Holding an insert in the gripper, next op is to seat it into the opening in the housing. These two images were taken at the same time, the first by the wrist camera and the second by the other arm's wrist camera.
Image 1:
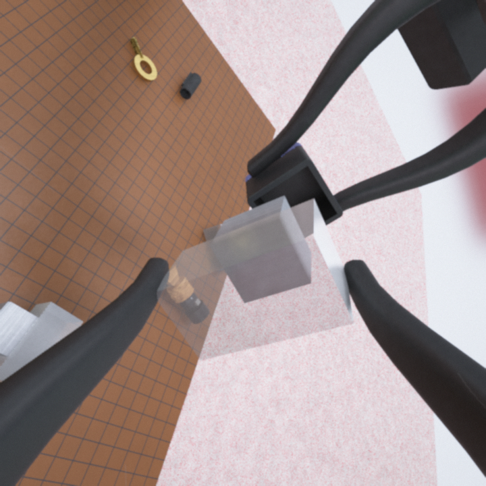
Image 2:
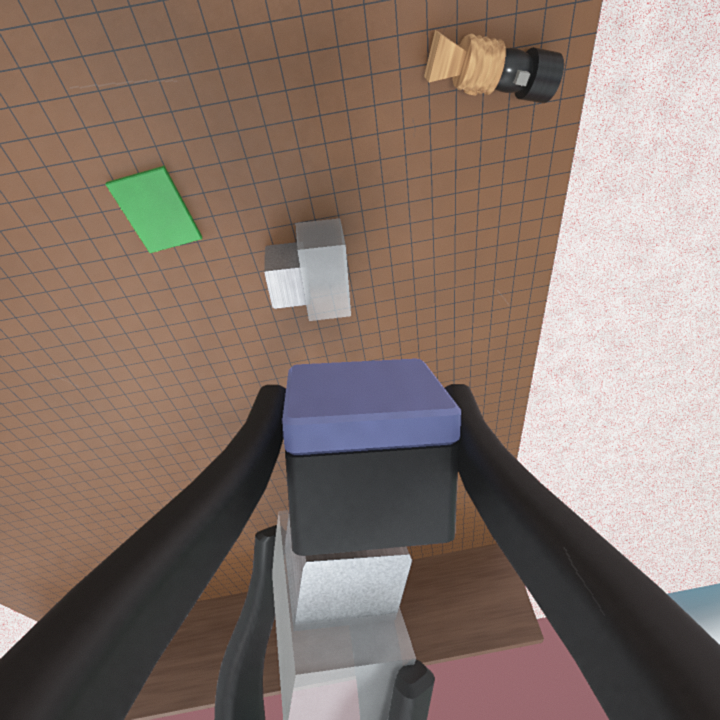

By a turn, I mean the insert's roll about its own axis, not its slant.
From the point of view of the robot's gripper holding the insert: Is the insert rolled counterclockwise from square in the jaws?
yes
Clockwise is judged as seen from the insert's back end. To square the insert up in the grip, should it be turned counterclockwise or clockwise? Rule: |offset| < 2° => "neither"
clockwise
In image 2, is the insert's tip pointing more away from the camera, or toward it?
toward
